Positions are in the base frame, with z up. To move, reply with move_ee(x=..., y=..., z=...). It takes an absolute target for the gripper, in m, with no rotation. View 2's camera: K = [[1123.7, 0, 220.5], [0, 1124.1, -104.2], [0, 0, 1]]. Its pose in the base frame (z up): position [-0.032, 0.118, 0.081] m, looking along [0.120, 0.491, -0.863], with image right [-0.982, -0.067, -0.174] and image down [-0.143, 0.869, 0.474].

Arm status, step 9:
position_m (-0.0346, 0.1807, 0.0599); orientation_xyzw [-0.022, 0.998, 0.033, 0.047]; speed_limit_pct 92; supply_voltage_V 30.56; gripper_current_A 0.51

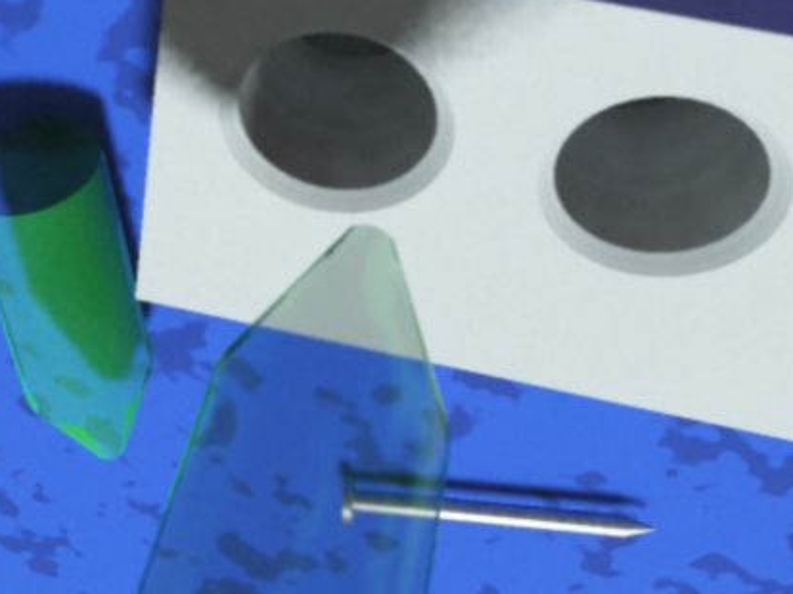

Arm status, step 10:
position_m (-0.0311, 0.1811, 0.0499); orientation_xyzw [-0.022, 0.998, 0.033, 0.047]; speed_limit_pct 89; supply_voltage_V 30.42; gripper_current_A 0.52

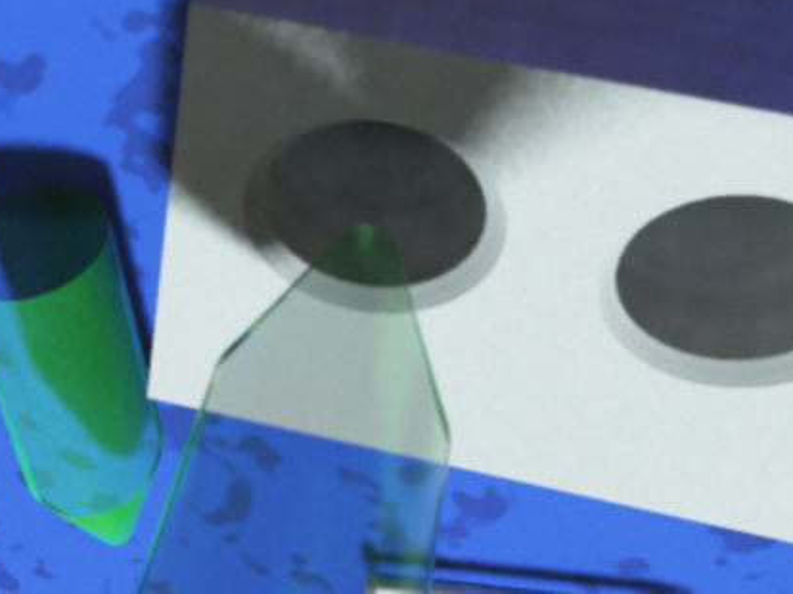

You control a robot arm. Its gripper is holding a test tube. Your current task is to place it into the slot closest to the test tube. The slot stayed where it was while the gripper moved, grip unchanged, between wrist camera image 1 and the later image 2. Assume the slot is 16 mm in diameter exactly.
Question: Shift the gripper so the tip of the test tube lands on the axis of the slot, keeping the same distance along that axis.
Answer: move_ee(x=-0.0310, y=0.1794, z=0.0499)
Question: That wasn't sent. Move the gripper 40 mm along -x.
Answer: move_ee(x=-0.0711, y=0.1811, z=0.0499)
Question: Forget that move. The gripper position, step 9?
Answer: (-0.0346, 0.1807, 0.0599)
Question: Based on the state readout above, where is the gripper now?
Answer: (-0.0311, 0.1811, 0.0499)
